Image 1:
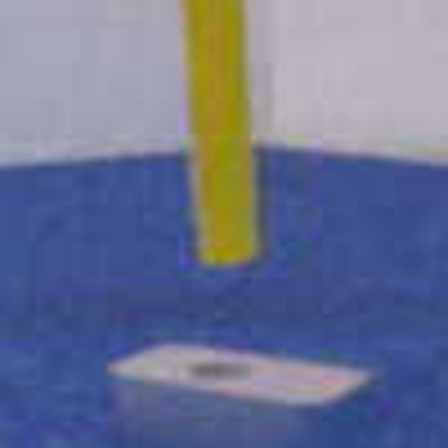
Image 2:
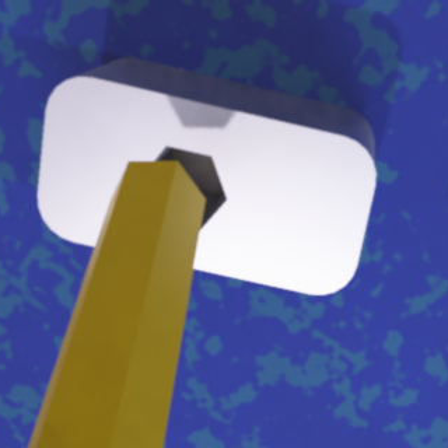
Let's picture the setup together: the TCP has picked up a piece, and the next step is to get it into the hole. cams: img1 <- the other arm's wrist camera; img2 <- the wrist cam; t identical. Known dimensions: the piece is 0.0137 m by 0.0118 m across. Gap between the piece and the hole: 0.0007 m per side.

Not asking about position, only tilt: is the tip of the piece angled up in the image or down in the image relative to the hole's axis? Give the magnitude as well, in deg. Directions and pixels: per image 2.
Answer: up, 14 degrees
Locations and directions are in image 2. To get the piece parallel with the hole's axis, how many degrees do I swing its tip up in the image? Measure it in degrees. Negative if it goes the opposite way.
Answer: -14
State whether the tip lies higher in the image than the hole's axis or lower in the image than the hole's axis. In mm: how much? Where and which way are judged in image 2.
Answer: higher, 4 mm
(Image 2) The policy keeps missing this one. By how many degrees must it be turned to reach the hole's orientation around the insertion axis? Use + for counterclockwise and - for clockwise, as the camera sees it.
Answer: -13°
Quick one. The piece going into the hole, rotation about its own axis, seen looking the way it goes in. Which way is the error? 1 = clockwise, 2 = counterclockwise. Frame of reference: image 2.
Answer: 2
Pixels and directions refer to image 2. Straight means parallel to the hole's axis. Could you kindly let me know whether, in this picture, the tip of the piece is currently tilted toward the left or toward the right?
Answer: The tip is tilted toward the left.
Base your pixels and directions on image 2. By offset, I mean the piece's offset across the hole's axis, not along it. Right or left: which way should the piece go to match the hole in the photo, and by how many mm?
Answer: Left, 1 mm
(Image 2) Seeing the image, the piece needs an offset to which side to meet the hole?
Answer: The left
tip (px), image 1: x=227, y=256
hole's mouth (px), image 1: x=220, y=370
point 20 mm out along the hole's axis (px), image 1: x=218, y=281
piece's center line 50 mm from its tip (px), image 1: x=213, y=27
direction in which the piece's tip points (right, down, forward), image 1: [0.07, 0.89, 0.45]
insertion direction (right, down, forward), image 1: [0.03, 0.97, 0.22]
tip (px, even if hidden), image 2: x=158, y=196
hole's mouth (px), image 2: x=183, y=189
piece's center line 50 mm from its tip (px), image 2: x=105, y=409
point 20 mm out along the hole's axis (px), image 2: x=161, y=217
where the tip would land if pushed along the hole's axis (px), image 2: x=186, y=165
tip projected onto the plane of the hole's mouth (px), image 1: x=229, y=366
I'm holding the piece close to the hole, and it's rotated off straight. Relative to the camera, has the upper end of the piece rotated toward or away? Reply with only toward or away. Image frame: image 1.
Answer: toward
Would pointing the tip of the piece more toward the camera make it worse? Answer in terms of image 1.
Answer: No
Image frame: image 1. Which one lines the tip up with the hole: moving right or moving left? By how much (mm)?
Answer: left, 2 mm
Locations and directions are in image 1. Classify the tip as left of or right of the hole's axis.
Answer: right
